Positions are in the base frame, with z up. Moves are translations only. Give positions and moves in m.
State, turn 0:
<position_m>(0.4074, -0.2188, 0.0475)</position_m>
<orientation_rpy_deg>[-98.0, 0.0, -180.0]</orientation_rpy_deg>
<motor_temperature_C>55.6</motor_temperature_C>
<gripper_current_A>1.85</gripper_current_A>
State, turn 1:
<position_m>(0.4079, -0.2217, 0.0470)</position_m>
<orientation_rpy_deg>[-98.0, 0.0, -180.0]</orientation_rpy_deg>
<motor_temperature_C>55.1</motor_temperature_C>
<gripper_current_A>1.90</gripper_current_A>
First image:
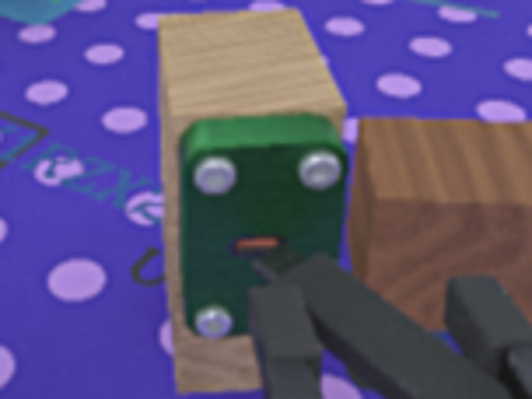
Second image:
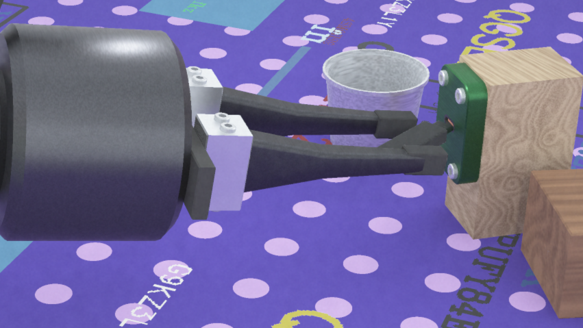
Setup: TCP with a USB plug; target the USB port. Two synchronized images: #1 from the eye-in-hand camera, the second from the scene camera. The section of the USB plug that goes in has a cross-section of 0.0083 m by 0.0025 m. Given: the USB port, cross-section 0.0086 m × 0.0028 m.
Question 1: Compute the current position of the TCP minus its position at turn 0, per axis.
(0.0005, -0.0029, -0.0005)

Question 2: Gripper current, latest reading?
1.90 A
